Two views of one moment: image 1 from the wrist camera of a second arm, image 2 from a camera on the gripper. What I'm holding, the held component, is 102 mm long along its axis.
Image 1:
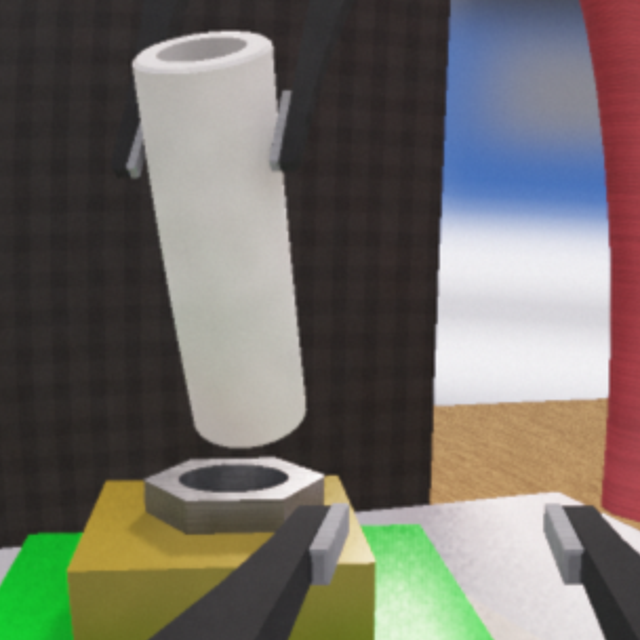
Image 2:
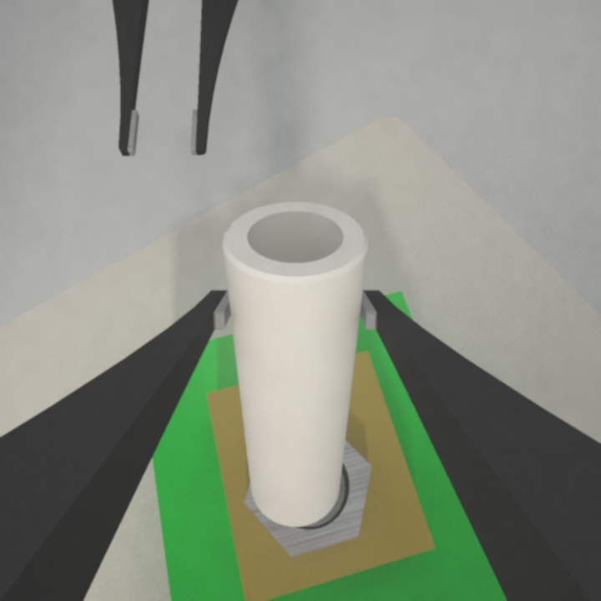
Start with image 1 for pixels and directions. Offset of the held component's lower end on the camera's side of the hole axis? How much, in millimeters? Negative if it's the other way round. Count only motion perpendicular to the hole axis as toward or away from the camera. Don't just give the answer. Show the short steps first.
Lower end at [249, 411], hole at [233, 477]
Gap along the axis ≈ 19.1 mm
Pushed straight in, it lands at [250, 478]
Its miss has a component of 1.3 px nearer to the camera
Scale that way ≈ 0.91 px/mm
Offset = 1.3 / 0.91 = 1.4 mm
Answer: +1.4

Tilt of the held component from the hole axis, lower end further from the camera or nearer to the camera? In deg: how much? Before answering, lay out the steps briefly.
If it were straight, the held component would be seen about 79° from end-on
It's seen about 54° from end-on
Its back end leans 79 - 54 = 25° nearer to the camera, so its lower end points further from the camera
Answer: 25 deg further

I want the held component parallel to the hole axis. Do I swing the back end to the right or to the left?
right

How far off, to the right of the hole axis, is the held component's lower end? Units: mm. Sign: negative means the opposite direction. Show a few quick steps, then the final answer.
Lower end at [249, 411], hole at [233, 477]
Gap along the axis ≈ 19.1 mm
Pushed straight in, it lands at [250, 478]
Its miss has a component of 16.6 px to the right
Scale that way ≈ 3.53 px/mm
Offset = 16.6 / 3.53 = 4.7 mm
Answer: +4.7
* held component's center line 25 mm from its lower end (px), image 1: [238, 335]
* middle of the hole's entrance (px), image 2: [308, 484]
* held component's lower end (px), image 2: [295, 481]
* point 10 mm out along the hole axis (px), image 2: [309, 483]
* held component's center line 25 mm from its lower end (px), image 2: [295, 440]
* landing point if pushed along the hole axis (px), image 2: [296, 483]
